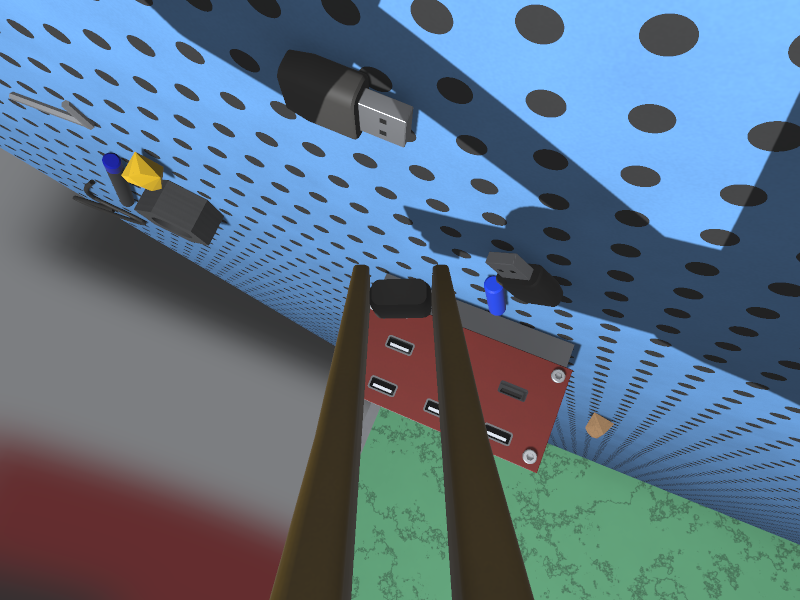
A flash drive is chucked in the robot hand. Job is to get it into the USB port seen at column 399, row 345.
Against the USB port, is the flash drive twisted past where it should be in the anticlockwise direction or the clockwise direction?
anticlockwise

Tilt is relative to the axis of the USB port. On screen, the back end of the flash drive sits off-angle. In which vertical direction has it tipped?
Down

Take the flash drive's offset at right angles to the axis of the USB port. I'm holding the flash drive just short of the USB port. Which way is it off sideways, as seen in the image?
Right.

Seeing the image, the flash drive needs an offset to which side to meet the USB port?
The left

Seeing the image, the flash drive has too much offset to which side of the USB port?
The right
